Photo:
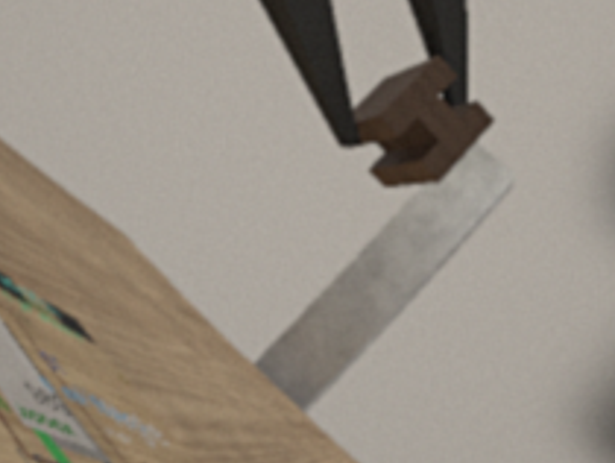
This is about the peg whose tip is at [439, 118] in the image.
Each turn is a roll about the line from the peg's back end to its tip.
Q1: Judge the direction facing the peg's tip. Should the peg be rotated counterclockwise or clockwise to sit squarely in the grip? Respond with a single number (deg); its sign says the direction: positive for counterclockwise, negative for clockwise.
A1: -30.2

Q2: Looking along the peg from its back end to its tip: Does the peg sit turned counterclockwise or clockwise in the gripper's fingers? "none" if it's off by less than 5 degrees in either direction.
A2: clockwise

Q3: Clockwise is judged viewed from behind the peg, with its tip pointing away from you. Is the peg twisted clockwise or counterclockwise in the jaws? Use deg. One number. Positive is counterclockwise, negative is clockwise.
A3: -30.2

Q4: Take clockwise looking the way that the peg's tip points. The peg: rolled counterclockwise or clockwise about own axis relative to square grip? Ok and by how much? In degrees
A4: 30.2 degrees clockwise
